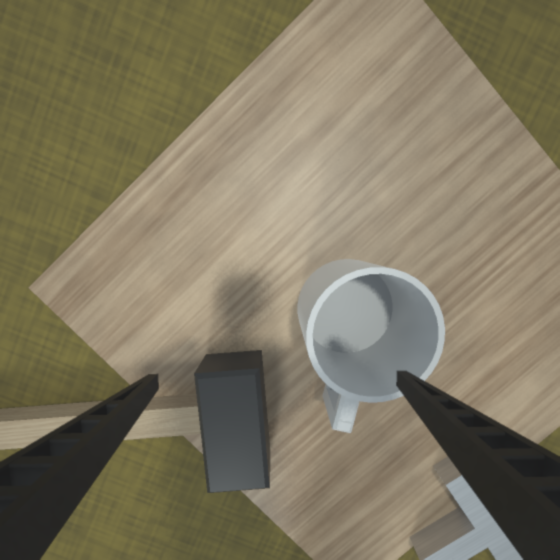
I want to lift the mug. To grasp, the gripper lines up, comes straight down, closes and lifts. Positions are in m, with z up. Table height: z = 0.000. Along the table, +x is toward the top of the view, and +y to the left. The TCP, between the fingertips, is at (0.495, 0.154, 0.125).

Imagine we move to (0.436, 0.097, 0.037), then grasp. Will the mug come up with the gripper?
Yes.

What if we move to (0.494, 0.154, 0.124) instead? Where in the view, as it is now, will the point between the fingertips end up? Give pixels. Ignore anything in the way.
(277, 381)

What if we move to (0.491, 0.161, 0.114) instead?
(262, 379)

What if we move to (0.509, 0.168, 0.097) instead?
(250, 329)

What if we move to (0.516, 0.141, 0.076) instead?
(302, 307)

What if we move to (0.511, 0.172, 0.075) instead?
(246, 316)

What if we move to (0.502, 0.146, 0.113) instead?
(296, 354)

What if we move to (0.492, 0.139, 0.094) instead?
(308, 361)

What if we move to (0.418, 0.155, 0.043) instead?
(276, 436)
